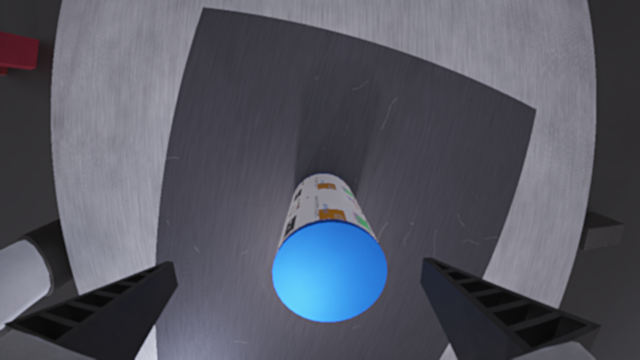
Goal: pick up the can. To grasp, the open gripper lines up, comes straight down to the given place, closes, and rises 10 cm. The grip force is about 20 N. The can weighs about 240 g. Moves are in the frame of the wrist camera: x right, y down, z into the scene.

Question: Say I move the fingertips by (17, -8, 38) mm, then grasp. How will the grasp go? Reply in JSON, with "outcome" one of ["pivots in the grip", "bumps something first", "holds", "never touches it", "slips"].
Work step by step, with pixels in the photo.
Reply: Open fingertips: (233, 241) and (428, 234)
Their height above the table: 109 mm
Way in: clear.
The fingers overlap it by 25 mm from their tips.
Width at the pads: 52 mm
Once gripped, the pads press on it head-on.
Weight: about 240 g
Center of mass: (325, 228), 8 mm horizontally from the middle of where it's gripped
The pads can hold that.
Answer: {"outcome": "holds"}

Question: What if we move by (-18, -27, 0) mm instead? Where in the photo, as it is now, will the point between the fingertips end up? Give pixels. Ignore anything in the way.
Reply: (250, 212)
